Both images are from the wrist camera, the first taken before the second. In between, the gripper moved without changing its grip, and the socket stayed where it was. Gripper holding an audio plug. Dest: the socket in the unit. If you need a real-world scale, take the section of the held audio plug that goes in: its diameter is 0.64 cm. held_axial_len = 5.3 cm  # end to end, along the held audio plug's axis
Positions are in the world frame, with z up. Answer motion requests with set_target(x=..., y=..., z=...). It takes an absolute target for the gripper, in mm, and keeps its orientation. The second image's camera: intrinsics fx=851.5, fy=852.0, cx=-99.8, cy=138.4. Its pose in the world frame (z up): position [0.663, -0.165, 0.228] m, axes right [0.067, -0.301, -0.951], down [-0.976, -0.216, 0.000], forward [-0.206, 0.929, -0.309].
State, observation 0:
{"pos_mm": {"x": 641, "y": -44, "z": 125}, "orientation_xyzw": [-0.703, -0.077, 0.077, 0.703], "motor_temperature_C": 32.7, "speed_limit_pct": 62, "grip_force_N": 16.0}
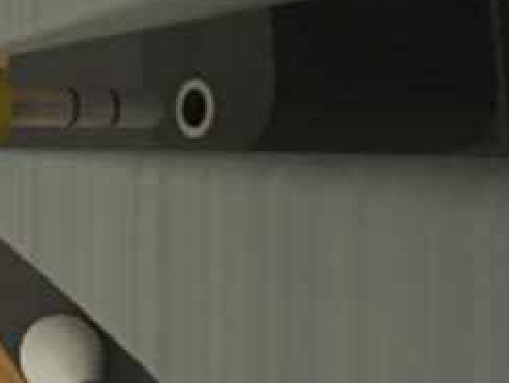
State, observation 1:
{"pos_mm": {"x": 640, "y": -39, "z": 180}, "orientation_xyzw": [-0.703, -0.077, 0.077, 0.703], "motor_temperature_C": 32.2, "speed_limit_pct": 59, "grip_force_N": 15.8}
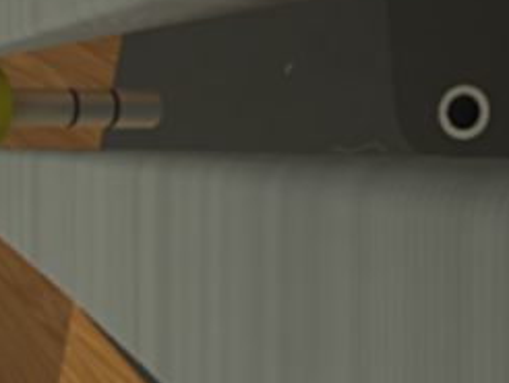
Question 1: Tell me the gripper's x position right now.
640 mm
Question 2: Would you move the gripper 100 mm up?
set_target(x=640, y=-39, z=280)
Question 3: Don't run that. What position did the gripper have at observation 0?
{"x": 641, "y": -44, "z": 125}
